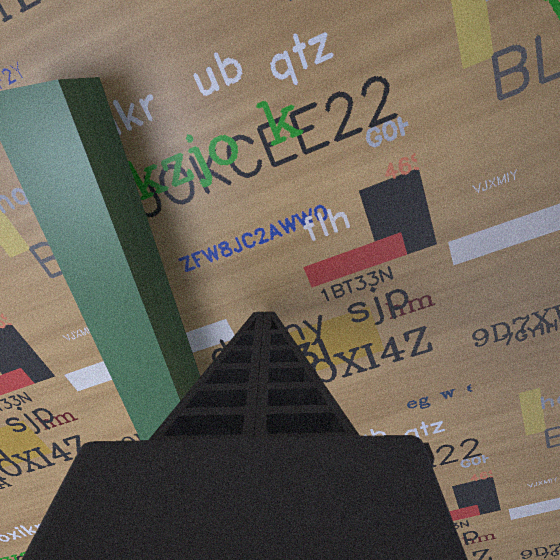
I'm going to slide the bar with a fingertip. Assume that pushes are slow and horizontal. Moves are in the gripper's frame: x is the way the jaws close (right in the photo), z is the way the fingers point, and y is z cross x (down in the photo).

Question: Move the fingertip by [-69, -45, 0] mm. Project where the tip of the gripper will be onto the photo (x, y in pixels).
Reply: [85, 227]

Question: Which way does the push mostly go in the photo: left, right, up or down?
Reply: left

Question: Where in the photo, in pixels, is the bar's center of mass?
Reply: [129, 298]

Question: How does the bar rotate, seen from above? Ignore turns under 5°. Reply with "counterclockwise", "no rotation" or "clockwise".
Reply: counterclockwise

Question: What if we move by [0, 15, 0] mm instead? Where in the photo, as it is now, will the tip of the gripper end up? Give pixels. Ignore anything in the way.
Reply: [265, 345]

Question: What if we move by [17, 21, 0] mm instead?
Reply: [302, 355]
